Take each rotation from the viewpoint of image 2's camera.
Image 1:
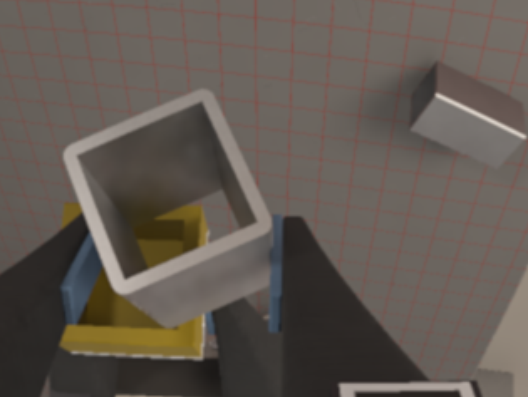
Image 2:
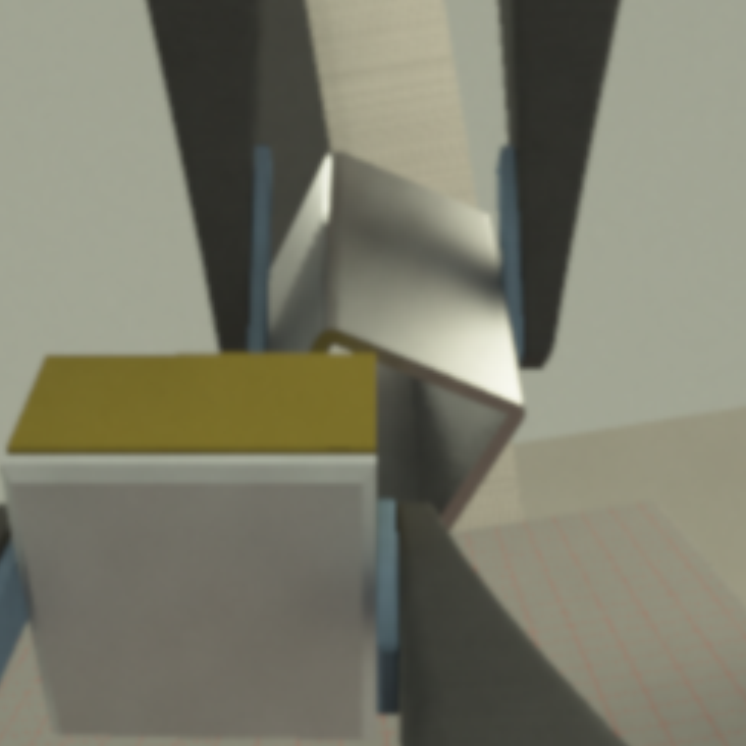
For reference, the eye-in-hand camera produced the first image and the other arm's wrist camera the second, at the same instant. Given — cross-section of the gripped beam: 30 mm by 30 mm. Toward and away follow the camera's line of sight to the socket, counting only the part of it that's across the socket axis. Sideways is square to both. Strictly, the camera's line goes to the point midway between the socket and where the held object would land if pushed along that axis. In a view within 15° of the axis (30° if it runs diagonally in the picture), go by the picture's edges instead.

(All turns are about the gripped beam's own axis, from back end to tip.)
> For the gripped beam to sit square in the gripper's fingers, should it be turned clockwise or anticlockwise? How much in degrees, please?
25.4° anticlockwise
